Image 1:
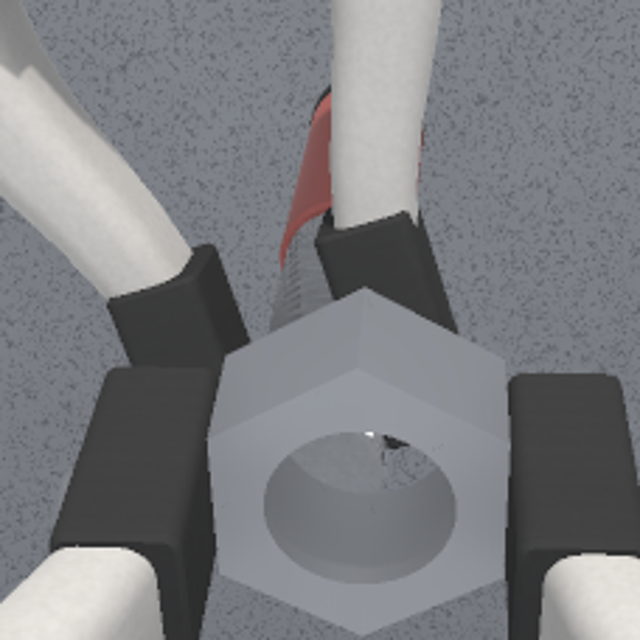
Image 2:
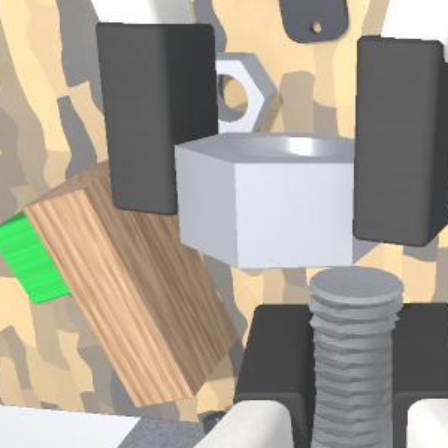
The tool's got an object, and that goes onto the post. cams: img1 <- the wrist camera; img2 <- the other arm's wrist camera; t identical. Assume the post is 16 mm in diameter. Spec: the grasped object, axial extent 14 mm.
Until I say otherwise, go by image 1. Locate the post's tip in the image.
[310, 474]

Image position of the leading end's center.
[366, 422]

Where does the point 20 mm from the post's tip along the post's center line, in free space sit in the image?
[289, 596]

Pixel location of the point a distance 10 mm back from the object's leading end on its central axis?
[361, 486]

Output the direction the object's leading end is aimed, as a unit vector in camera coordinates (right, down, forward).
[0.01, -0.59, 0.81]

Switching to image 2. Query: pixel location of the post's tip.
[356, 281]

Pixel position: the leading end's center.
[286, 242]

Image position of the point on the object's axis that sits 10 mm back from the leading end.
[285, 172]

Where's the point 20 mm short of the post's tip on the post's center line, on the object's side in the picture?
[361, 156]

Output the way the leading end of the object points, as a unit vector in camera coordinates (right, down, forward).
[-0.04, 0.92, 0.40]

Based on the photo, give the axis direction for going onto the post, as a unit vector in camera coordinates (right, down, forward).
[-0.05, 0.90, 0.43]

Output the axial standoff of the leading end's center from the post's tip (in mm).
9.2 mm

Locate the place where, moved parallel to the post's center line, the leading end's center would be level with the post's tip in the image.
[286, 301]

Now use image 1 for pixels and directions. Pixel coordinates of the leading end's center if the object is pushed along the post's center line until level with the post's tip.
[372, 372]

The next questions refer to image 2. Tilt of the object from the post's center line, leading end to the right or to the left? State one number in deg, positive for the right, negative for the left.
0

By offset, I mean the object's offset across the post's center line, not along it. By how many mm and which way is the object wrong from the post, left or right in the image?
10.8 mm left

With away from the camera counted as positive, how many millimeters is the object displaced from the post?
-9.3 mm

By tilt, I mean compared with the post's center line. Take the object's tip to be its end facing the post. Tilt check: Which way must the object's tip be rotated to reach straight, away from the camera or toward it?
The tip must be rotated 2° away from the camera.

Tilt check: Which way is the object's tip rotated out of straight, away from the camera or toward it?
The tip is rotated 2° toward the camera.

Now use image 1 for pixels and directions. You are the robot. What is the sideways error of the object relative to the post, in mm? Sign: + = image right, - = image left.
+4.8 mm

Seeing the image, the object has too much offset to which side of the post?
The right
